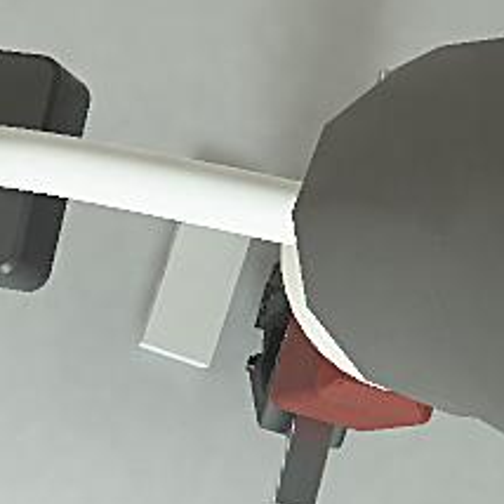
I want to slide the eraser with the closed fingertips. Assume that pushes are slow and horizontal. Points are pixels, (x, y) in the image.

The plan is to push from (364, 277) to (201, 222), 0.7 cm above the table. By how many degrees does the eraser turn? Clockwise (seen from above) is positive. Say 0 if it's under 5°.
-43
